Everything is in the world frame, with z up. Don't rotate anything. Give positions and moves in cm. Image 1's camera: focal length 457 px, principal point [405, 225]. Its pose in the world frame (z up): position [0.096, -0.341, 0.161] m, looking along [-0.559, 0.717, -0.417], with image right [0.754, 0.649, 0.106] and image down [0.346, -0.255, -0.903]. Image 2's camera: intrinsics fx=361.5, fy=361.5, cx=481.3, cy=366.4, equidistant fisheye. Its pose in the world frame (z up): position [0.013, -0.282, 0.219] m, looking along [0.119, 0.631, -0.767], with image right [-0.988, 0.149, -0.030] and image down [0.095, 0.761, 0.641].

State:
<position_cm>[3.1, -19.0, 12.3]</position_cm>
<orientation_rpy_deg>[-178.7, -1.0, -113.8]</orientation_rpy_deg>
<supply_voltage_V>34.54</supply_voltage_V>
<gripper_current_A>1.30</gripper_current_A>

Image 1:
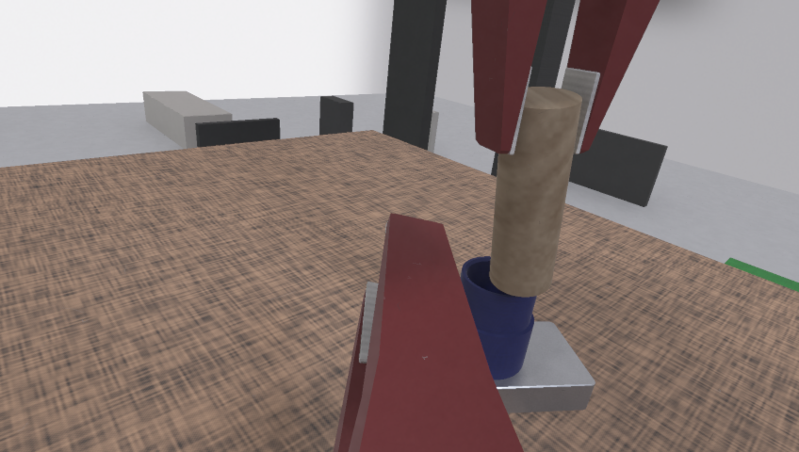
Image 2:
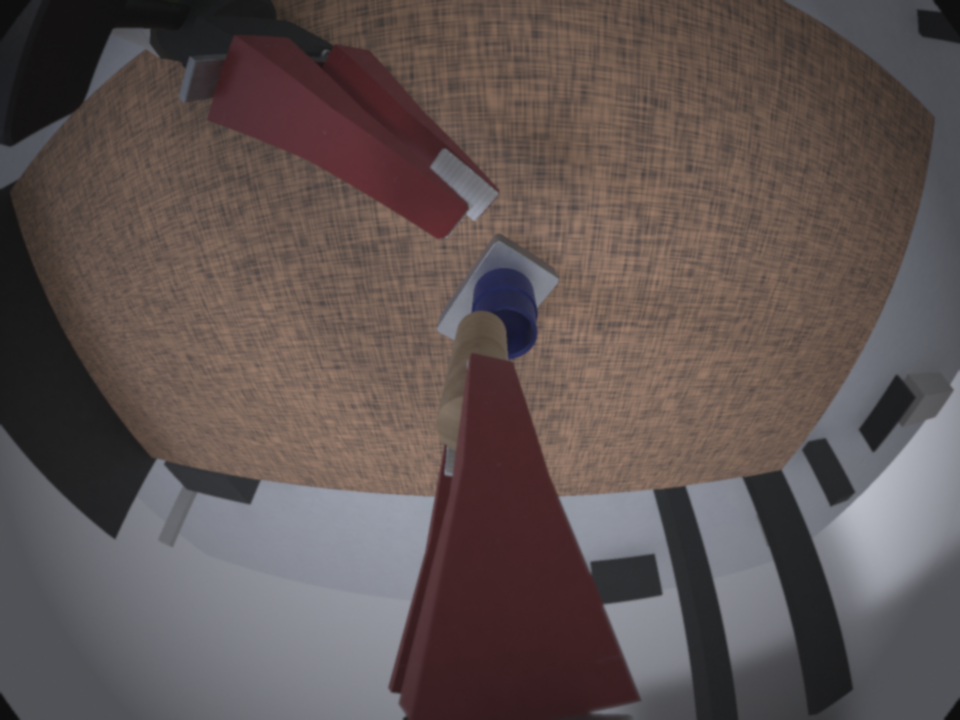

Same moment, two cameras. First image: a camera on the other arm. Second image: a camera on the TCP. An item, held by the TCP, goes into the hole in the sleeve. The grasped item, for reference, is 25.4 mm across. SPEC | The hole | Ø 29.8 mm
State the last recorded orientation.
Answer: [-178.7, -1.0, -113.8]
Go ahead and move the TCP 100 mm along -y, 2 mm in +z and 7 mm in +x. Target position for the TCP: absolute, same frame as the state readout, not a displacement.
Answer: [3.8, -29.0, 12.5]
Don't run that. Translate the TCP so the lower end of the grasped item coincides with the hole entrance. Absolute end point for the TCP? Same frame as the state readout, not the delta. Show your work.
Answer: Now at [3.1, -19.0, 12.3]
Move by [-1.2, 0.7, -0.7]
x: 3.1 - 1.2 = 1.9
y: -19.0 + 0.7 = -18.3
z: 12.3 - 0.7 = 11.6
Answer: [1.9, -18.3, 11.6]
